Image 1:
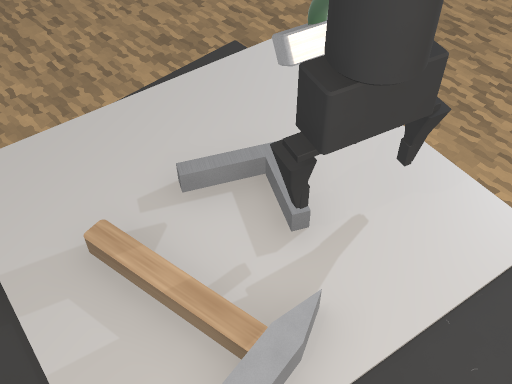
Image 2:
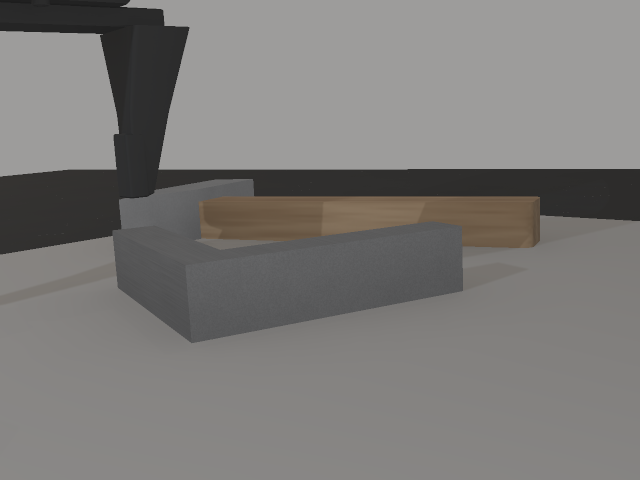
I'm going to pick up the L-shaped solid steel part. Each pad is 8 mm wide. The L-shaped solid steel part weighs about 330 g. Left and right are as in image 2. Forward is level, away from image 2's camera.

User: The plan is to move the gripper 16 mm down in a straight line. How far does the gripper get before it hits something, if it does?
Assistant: About 12 mm
